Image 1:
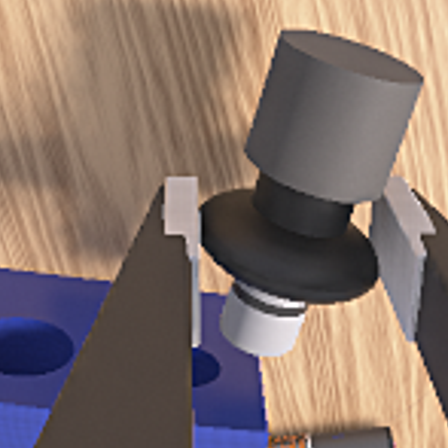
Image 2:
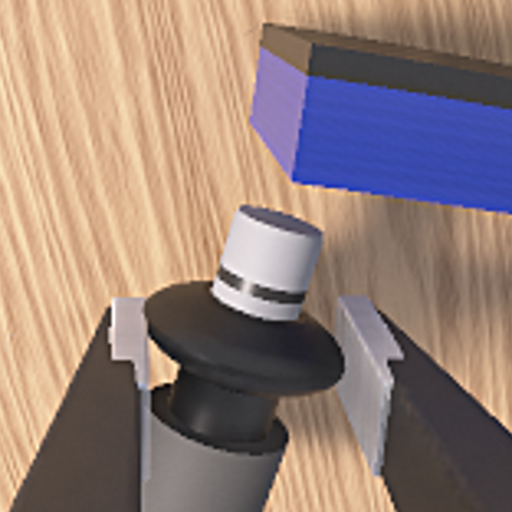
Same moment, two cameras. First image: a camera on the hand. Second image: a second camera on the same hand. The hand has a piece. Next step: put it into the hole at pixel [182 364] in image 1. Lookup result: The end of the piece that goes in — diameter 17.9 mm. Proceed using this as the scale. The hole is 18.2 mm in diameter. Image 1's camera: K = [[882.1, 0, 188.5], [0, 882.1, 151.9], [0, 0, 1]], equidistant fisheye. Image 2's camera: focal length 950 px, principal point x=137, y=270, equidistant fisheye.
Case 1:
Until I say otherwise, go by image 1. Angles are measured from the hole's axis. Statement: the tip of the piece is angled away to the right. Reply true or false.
false
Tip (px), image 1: x=255, y=334
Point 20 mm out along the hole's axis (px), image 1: x=193, y=291
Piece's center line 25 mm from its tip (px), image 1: x=289, y=240
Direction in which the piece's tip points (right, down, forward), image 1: [-0.26, 0.90, 0.35]
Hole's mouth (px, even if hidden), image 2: x=366, y=169
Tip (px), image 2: x=281, y=220
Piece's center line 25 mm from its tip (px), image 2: x=243, y=339
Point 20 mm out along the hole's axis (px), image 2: x=348, y=267
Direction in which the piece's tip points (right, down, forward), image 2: [0.26, -0.93, -0.28]
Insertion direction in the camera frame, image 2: [0.12, -0.94, -0.31]
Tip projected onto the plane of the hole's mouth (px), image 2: x=291, y=160
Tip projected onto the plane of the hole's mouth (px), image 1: x=248, y=376
